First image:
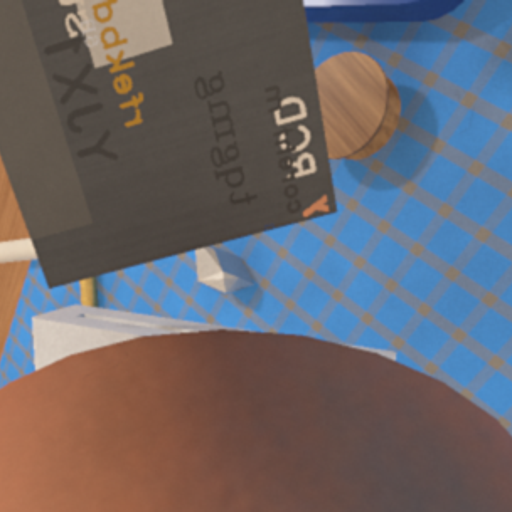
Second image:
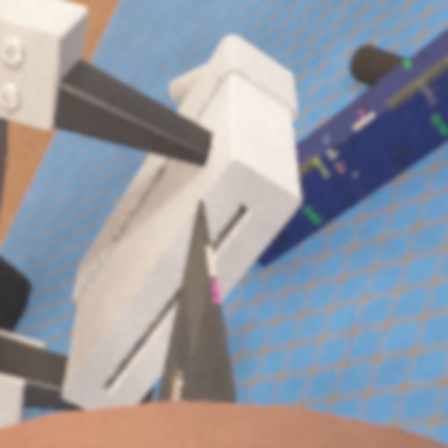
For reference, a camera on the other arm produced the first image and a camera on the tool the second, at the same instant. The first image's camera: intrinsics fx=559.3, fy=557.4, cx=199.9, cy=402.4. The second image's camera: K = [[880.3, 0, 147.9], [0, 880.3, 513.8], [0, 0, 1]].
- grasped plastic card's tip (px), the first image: [188, 251]
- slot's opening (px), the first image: [204, 334]
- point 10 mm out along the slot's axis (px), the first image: [208, 281]
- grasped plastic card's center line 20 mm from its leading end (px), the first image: [157, 133]
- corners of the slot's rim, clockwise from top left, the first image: [84, 316], [88, 315], [345, 354], [344, 356]
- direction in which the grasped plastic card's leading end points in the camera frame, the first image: [0.25, 0.90, 0.36]
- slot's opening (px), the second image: [168, 309]
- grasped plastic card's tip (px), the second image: [171, 341]
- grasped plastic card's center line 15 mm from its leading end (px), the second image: [171, 370]
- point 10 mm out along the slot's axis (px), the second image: [166, 339]
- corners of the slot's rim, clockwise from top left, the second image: [240, 210], [246, 214], [110, 391], [104, 388]
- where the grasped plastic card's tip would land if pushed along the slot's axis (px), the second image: [173, 295]
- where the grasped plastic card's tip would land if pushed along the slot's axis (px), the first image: [185, 332]
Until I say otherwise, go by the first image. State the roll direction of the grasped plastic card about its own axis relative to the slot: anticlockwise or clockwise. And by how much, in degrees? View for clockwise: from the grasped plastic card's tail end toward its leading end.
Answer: anticlockwise, 21 deg
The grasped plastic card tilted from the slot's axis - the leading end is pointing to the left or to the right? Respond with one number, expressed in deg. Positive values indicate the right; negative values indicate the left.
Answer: 18
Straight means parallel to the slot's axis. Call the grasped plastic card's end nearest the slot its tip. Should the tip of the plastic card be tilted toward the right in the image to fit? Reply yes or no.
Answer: no
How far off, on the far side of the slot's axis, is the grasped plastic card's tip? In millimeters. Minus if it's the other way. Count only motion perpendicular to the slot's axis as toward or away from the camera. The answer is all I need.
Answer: 0.4
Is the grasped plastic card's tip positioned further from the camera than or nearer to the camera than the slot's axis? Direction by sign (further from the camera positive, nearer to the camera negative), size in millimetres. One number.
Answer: 0.4
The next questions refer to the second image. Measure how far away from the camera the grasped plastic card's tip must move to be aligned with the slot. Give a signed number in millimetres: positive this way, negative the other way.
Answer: 3.7
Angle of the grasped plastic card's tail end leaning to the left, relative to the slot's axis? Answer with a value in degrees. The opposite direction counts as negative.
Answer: -1
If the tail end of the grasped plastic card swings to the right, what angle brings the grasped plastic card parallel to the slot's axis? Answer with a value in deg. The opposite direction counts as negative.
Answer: -1
